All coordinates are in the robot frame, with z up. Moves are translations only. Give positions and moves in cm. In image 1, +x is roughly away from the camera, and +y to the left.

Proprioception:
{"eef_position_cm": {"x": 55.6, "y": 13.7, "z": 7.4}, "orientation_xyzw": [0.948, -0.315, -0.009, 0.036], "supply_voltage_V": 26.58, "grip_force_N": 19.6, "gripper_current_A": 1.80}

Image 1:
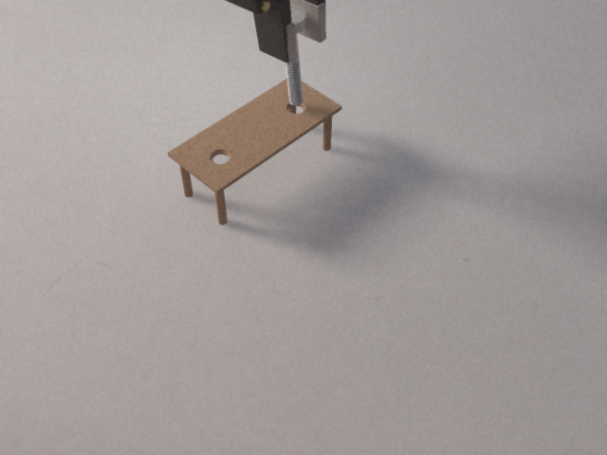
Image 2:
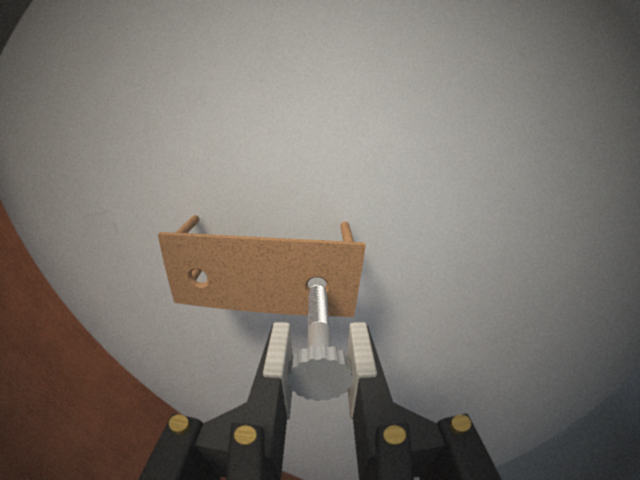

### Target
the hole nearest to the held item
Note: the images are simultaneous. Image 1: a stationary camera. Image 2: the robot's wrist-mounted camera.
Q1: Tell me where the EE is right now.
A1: {"x": 55.6, "y": 13.7, "z": 7.4}

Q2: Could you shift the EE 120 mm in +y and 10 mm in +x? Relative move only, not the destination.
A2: {"x": 1.0, "y": 12.0, "z": 0.0}

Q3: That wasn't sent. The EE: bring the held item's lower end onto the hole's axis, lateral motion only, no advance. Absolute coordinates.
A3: {"x": 55.6, "y": 13.7, "z": 7.4}
